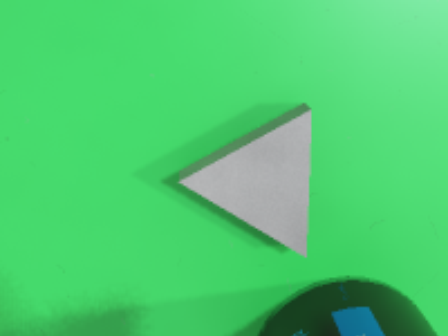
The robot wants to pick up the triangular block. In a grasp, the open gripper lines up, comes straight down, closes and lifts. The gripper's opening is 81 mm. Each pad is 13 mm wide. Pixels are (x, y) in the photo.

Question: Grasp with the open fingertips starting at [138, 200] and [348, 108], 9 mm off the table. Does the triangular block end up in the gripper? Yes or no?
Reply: Yes
